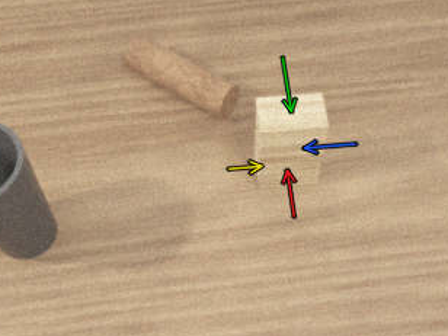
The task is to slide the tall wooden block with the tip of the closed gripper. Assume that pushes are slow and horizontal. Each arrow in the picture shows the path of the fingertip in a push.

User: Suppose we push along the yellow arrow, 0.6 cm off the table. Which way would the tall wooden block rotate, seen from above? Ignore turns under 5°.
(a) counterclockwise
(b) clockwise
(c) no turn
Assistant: c
